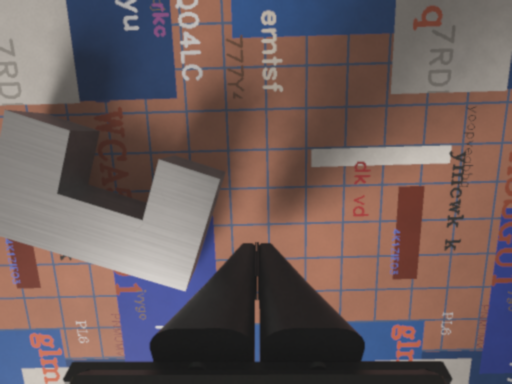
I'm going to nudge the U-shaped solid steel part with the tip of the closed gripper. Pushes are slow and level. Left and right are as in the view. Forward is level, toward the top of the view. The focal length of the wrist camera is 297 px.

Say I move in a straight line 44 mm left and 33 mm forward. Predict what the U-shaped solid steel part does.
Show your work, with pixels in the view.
The push goes from (256, 253) to (161, 184).
In the view, it goes mostly left.
The center of mass is at (111, 206).
The push's line passes above the center of mass.
Pushing left, above the center of mass, turns it counterclockwise.
Answer: It slides, and turns counterclockwise by about 15° (seen from above).
